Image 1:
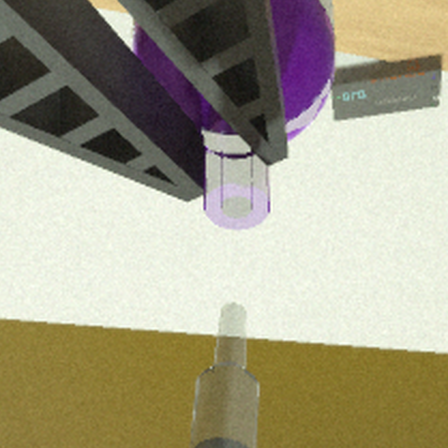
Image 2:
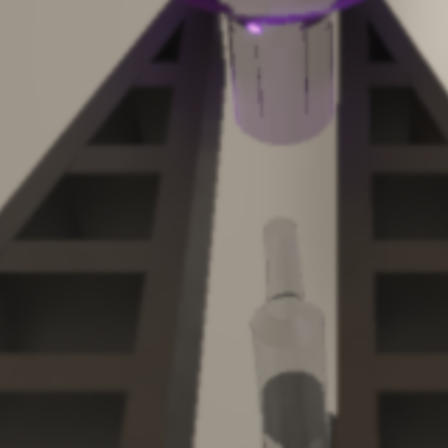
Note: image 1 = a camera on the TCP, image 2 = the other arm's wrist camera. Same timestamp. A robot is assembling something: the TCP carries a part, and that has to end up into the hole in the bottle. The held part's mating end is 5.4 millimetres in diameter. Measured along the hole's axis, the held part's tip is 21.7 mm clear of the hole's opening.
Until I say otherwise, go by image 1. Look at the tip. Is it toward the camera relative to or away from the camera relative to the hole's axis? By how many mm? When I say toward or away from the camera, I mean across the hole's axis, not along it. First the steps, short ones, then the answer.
Image 1: tip at (233, 311), hole at (237, 207)
Image 2: tip at (280, 227), hole at (284, 109)
Let g be the gap along the axis, d the offset away from image 1's camera, and s the offset to the right in image 1
s ≈ -0.9 mm
In image 1 it looks 16.9 mm out along the axis: 0.75 g + 0.66 d = 16.9
In image 2 it looks 15.5 mm out along the axis: 0.72 g - 0.61 d - 0.31 s = 15.5
Solving: g = 21.8 mm, d = 0.8 mm
Answer: Away, 0.8 mm
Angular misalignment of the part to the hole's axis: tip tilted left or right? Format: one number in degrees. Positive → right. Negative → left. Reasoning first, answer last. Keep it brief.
Tip at (233, 311)
20 mm back along its center line: (226, 401)
If it were straight, that would be at (235, 414)
The difference has a component of 8.3 px left
At about 6.14 px/mm, that's 8.3 / 6.14 = 1.4 mm
Its rear end leans asin(1.4 / 20) = 4° that way, so its tip points right
Answer: 4
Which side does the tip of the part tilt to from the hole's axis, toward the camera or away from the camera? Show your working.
Tip at (233, 311)
20 mm back along its center line: (226, 401)
If it were straight, that would be at (235, 414)
The difference has a component of 10.7 px toward the camera
At about 3.04 px/mm, that's 10.7 / 3.04 = 3.5 mm
Its rear end leans asin(3.5 / 20) = 10° that way, so its tip points away from the camera
Answer: Away
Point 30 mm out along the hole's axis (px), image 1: (239, 349)
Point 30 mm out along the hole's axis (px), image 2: (291, 268)
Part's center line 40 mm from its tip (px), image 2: (295, 437)
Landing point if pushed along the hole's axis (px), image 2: (274, 108)
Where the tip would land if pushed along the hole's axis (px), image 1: (232, 210)
